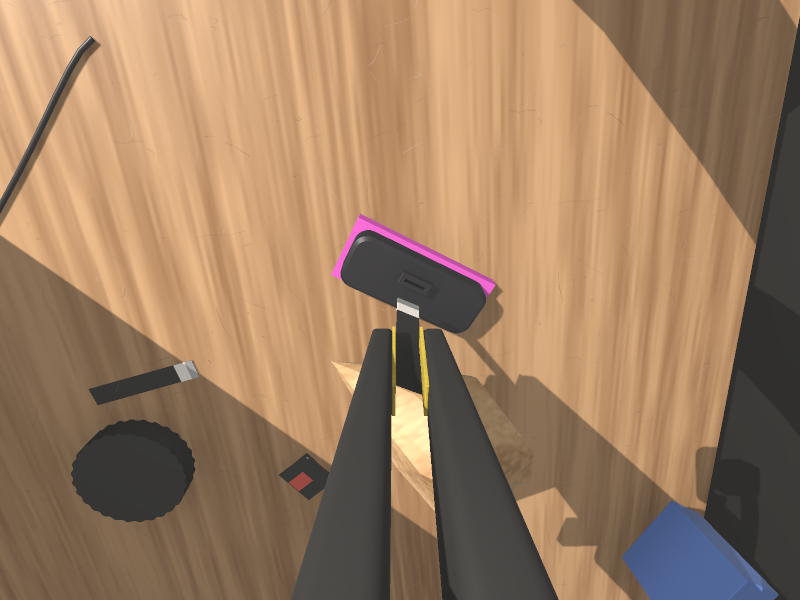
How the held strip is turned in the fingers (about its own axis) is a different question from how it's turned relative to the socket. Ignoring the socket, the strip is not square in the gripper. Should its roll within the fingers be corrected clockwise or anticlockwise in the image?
Anticlockwise

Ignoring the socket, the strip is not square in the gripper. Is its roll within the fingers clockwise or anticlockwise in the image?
Clockwise

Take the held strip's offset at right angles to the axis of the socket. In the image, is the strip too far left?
Yes
